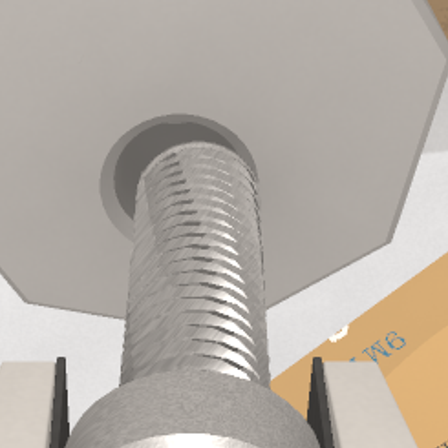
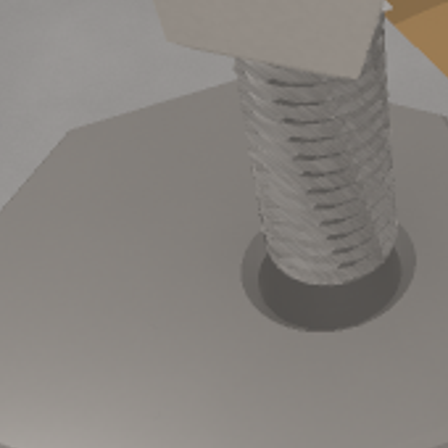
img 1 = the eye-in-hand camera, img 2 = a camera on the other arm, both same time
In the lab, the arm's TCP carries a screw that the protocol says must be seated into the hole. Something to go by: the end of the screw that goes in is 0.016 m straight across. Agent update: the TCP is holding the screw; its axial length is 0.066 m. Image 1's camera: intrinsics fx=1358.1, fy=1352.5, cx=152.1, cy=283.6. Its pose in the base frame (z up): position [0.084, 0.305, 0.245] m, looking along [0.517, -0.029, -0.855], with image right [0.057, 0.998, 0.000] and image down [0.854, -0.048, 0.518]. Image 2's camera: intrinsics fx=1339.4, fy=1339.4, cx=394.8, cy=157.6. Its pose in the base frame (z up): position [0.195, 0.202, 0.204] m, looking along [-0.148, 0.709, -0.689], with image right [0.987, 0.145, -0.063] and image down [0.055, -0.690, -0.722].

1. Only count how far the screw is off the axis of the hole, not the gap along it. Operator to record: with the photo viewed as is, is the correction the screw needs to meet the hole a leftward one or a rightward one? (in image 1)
Leftward
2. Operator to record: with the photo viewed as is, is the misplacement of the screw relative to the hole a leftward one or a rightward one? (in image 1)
Rightward
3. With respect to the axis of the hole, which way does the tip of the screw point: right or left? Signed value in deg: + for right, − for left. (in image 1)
+2
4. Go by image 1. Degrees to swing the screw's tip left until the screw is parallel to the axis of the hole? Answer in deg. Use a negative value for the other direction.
+2
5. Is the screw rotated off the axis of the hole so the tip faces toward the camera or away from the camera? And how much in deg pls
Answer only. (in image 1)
toward, 2 degrees
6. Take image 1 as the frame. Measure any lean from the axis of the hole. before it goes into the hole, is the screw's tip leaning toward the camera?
yes
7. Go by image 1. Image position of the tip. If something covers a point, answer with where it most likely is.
(198, 193)
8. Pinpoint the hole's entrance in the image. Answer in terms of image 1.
(179, 186)
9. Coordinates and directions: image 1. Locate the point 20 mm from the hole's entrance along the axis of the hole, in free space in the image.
(181, 264)
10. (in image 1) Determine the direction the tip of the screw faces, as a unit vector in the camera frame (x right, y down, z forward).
[0.04, -0.54, 0.84]
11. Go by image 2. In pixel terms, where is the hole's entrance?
(328, 263)
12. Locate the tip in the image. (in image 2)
(330, 236)
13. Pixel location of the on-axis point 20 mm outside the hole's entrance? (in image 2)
(310, 138)
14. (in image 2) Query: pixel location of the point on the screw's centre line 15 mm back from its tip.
(320, 147)
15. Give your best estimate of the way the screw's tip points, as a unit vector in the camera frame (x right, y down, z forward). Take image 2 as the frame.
[0.04, 0.69, 0.72]
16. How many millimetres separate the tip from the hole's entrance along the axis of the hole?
2.0 mm
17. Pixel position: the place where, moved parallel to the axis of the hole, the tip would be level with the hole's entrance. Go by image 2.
(332, 247)
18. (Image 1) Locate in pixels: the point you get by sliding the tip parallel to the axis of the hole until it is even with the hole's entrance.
(198, 186)
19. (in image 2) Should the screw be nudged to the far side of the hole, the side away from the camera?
No
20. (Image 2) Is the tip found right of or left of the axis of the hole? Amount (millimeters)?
right, 0.7 mm
